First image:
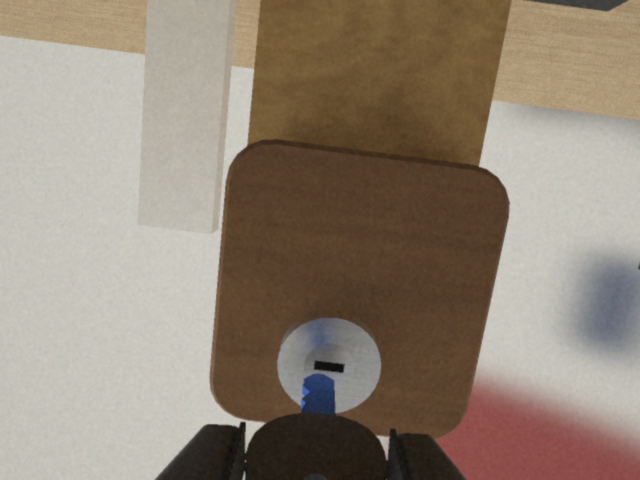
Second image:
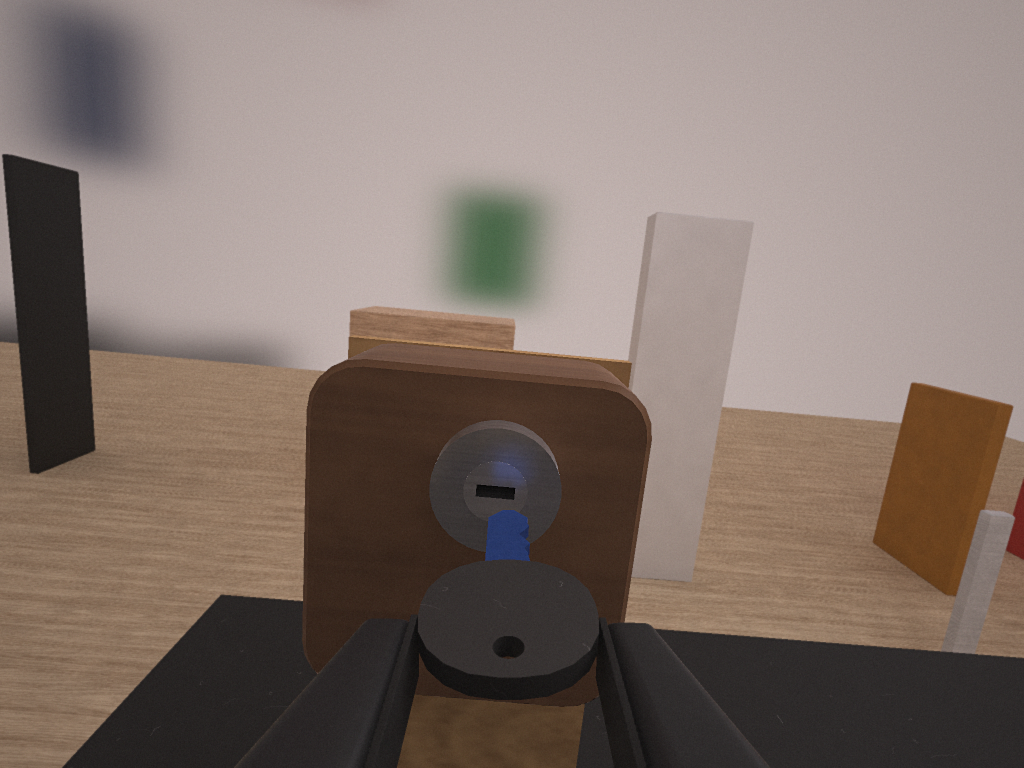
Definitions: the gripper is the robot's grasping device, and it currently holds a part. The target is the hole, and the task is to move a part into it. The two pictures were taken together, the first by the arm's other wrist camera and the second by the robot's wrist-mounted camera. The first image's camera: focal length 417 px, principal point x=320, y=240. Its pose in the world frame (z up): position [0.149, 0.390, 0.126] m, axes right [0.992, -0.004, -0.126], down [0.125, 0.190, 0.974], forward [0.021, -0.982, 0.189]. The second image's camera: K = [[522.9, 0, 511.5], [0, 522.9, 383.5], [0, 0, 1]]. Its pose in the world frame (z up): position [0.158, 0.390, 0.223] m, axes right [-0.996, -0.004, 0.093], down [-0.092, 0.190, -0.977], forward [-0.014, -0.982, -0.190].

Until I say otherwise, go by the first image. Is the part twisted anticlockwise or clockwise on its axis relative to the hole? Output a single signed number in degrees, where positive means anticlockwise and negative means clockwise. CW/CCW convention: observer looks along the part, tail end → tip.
4
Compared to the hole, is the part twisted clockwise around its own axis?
No
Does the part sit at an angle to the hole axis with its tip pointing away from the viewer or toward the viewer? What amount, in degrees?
Away, 2°
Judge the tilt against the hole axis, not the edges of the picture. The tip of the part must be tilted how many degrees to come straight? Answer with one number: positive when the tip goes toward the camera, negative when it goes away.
+2°
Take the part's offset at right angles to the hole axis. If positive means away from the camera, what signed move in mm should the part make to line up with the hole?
+1.5 mm
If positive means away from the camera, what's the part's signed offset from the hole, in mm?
-1.5 mm
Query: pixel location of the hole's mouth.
x=329, y=366
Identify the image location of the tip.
x=318, y=377
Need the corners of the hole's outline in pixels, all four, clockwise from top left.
x=314, y=360, x=344, y=363, x=343, y=373, x=313, y=369
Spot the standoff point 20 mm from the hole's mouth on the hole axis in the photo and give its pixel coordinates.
x=330, y=410
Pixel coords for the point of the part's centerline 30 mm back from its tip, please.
x=316, y=458
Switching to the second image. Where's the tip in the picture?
x=508, y=515
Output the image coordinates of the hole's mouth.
x=495, y=492
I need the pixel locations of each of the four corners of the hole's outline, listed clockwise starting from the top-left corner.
x=476, y=484, x=515, y=487, x=514, y=499, x=475, y=496
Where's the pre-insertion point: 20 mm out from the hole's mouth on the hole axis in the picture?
x=491, y=537
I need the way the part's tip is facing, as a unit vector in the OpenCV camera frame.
[-0.01, -0.23, 0.97]
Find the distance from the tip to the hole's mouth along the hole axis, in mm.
8.2 mm
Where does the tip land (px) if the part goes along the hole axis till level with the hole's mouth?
x=508, y=498
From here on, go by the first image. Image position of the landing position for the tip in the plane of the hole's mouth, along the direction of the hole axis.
x=318, y=361
